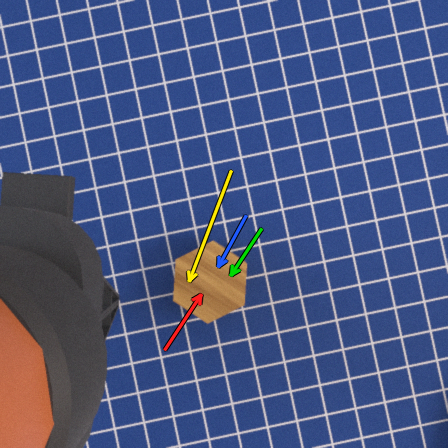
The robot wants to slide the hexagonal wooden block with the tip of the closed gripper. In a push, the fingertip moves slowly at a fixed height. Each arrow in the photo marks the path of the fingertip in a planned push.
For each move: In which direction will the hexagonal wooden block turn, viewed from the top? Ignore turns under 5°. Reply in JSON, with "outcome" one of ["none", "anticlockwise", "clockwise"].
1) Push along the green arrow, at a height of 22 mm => {"outcome": "clockwise"}
